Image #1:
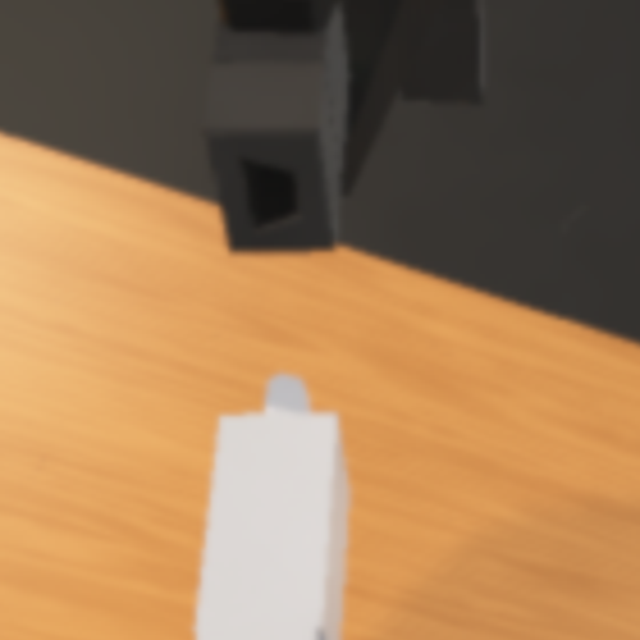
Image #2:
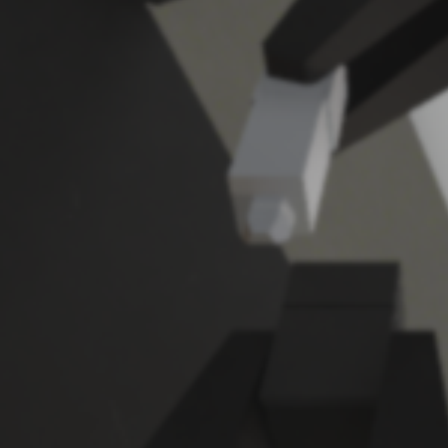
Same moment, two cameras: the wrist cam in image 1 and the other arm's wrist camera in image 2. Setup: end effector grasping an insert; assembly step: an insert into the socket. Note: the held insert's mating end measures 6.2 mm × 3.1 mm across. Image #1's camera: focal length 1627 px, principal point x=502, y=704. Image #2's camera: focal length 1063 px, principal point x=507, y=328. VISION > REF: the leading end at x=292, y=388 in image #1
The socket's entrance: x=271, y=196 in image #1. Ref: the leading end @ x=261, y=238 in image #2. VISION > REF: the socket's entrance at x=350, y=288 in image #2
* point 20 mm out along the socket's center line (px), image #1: x=252, y=380
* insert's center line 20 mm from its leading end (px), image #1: x=275, y=579
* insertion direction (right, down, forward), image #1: [0.00, -0.85, 0.53]
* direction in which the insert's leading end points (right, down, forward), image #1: [0.00, -0.85, 0.53]
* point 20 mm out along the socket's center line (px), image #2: x=366, y=196
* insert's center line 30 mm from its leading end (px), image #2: x=295, y=119
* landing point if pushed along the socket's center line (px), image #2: x=247, y=284
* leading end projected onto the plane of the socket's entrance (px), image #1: x=299, y=308
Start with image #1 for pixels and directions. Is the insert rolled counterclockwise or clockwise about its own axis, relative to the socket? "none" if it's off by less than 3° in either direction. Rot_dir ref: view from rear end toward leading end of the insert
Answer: none
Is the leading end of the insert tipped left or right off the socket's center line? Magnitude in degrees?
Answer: 0°
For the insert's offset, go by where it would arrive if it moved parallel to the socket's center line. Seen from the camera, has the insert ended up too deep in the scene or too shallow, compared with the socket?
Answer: Too deep
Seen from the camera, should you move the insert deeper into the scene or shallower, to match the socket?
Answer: Shallower
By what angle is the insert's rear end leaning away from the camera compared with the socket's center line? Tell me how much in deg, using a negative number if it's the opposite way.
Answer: 0
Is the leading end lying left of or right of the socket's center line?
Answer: right
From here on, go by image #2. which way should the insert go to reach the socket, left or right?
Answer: right
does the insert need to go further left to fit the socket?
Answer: no
